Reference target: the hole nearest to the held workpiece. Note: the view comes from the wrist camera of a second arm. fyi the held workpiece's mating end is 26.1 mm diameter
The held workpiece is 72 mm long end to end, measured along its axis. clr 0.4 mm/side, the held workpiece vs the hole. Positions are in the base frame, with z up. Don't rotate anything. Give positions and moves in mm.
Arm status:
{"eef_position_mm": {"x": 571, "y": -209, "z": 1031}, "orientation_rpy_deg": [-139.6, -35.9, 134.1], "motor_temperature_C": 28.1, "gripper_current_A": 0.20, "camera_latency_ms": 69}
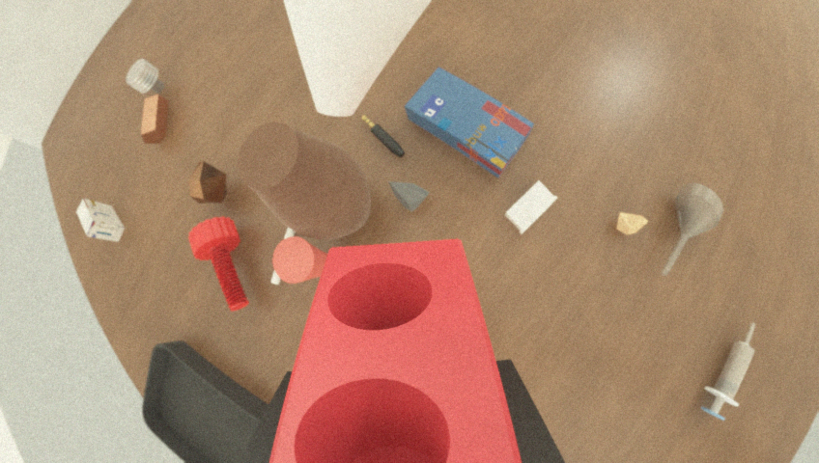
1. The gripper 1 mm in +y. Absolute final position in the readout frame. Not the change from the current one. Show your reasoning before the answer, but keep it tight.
Now at {"x": 571, "y": -209, "z": 1031}
Move by {"x": 0, "y": 1, "z": 0}
x: 571 + 0 = 571
y: -209 + 1 = -208
z: 1031 + 0 = 1031
Final answer: {"x": 571, "y": -208, "z": 1031}
